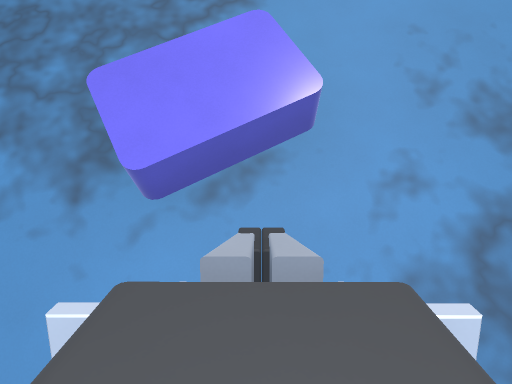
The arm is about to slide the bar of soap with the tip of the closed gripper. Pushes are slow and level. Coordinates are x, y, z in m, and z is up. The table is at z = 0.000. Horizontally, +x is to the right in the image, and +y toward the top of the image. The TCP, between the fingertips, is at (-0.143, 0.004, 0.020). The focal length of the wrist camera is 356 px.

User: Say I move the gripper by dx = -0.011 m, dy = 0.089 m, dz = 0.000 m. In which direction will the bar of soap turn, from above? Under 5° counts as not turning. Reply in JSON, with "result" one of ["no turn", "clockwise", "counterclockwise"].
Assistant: {"result": "counterclockwise"}

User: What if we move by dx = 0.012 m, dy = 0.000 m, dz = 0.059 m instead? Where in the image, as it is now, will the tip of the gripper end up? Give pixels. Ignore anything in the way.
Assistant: (318, 176)
